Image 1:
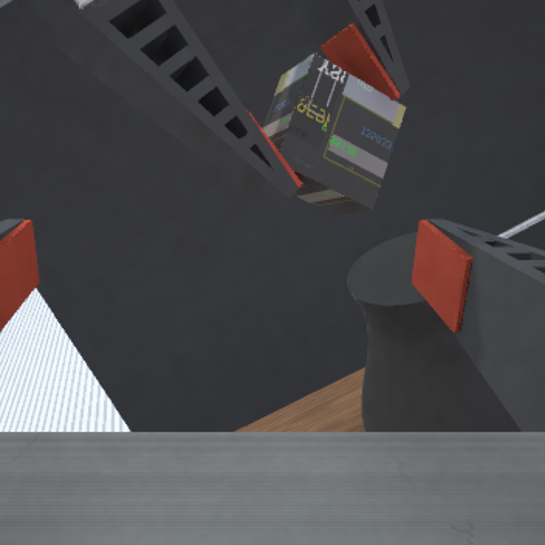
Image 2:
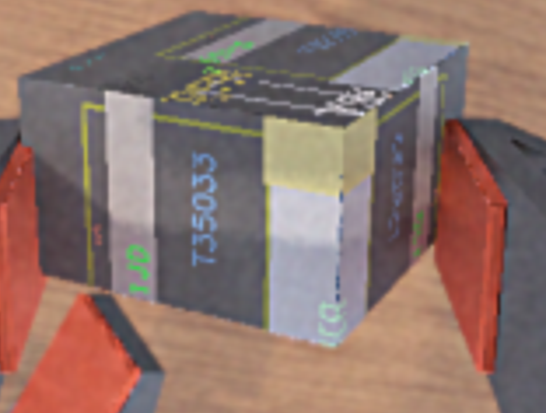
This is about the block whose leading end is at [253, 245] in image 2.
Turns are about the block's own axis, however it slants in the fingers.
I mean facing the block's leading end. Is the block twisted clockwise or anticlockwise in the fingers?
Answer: anticlockwise

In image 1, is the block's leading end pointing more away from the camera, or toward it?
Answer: toward

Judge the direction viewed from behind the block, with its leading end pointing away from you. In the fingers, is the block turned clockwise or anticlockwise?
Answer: clockwise

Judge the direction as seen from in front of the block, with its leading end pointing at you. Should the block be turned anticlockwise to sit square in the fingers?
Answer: no

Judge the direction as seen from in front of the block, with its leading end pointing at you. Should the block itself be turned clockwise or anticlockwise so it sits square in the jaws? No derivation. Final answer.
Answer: clockwise
